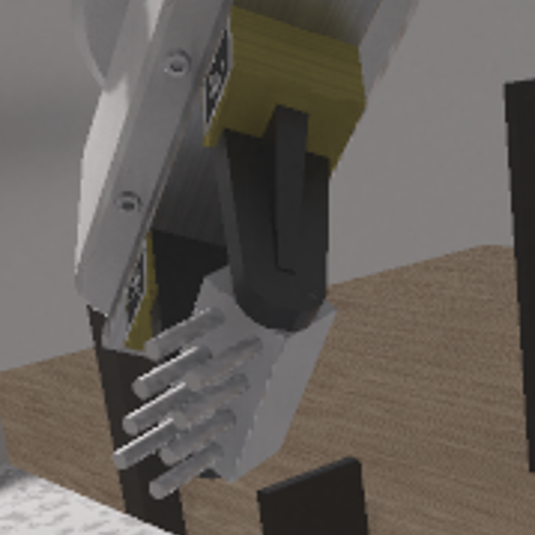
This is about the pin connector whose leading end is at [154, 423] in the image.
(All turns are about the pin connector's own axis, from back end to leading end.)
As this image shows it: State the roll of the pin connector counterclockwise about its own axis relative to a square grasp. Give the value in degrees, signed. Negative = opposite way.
7
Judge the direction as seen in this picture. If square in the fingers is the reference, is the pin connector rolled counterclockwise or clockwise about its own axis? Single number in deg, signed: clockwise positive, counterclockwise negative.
-7
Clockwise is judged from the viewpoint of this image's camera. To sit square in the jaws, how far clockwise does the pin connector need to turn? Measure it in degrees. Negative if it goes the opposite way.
7
